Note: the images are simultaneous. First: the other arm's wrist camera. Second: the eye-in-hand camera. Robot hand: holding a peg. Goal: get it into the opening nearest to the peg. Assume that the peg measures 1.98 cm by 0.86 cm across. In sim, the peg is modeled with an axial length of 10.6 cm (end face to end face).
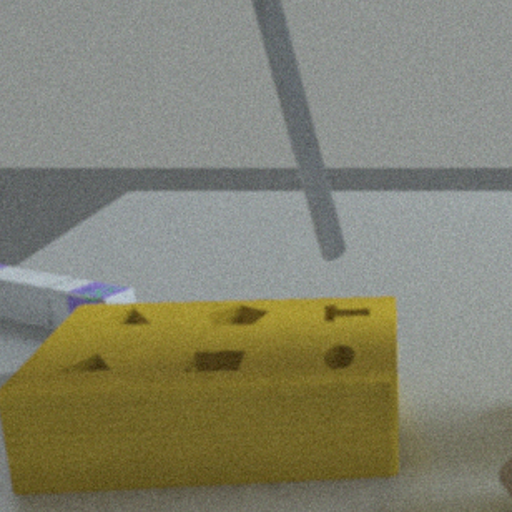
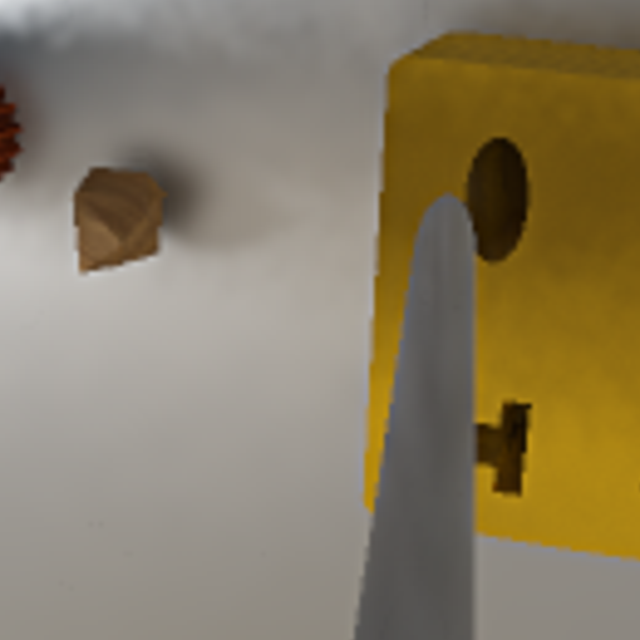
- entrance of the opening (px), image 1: (339,356)
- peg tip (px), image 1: (334,253)
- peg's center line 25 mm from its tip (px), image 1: (315,184)
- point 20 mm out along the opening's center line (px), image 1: (337,304)
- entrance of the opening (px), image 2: (496,201)
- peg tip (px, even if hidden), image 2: (443,262)
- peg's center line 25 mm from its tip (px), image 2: (438,331)
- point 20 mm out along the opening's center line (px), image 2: (471,234)
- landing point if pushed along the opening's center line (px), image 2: (497,191)
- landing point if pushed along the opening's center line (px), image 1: (339,358)
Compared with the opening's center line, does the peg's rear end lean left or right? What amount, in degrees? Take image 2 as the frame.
12° right
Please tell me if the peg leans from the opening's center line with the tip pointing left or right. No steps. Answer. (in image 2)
left
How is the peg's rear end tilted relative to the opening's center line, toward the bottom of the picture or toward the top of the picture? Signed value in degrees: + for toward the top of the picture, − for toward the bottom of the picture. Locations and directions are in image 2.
-1
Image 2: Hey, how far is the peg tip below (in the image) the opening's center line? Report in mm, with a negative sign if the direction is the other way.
-1.7
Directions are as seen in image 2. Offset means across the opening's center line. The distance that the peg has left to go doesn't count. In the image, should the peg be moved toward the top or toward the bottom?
Bottom
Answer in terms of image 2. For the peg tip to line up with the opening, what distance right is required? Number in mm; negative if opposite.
-0.2
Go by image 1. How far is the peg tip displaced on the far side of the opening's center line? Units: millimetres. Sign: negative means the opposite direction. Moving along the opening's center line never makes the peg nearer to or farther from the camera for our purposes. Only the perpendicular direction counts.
-1.7
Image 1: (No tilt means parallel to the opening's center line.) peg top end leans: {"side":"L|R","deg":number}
{"side":"L","deg":12}
